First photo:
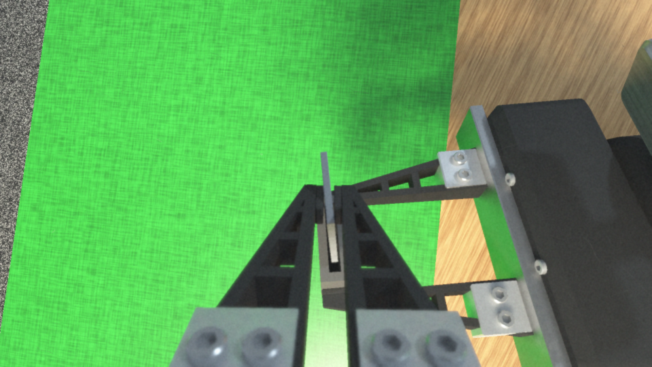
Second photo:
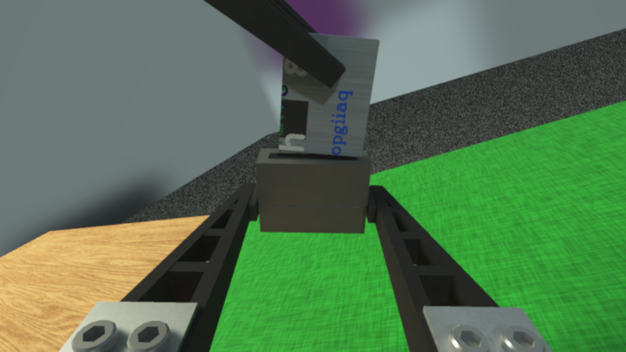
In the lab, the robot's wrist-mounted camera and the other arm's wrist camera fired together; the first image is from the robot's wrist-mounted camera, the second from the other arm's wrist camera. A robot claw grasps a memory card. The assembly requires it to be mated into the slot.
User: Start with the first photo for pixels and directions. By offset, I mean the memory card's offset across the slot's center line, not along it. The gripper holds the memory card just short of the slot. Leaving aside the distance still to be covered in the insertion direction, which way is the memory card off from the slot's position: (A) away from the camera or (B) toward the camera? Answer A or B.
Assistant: A
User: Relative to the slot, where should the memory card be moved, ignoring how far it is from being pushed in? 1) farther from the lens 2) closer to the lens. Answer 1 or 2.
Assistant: 2
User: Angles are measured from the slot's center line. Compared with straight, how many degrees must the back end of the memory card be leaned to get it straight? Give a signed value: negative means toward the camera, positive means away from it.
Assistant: -4°
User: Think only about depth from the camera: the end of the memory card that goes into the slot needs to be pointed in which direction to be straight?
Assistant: Away from the camera
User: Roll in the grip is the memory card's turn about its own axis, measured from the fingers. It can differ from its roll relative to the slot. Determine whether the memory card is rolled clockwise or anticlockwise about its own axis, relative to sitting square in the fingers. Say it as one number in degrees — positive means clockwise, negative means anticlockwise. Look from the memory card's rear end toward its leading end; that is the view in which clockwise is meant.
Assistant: -6
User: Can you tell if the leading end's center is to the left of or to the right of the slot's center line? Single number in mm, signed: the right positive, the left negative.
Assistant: -0.4
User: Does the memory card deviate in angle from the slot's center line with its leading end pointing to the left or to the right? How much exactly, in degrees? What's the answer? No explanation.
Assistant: Right, 4 degrees
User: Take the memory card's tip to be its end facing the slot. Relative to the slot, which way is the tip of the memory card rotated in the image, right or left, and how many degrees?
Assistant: Right, 4 degrees
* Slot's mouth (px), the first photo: x=332, y=236
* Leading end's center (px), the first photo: x=331, y=230
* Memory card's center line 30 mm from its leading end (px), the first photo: x=327, y=188
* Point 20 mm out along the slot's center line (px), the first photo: x=333, y=215
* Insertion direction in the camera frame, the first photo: [-0.02, 0.46, 0.89]
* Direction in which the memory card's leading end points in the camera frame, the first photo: [0.05, 0.52, 0.85]
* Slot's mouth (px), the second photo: x=313, y=156
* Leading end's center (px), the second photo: x=320, y=153
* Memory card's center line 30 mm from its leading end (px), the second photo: x=331, y=43
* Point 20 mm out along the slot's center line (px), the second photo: x=315, y=87
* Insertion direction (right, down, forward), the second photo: [-0.02, 0.89, 0.46]
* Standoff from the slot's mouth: 1.0 mm
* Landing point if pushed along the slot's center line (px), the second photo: x=320, y=156
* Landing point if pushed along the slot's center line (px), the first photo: x=331, y=231
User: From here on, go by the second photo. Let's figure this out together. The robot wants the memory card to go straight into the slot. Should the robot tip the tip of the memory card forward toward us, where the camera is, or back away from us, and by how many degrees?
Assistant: Back away from us, 3 degrees.
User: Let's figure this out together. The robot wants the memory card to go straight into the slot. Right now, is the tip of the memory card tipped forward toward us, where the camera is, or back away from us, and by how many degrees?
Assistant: Forward toward us, 3 degrees.
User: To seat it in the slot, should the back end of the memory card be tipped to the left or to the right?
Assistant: left
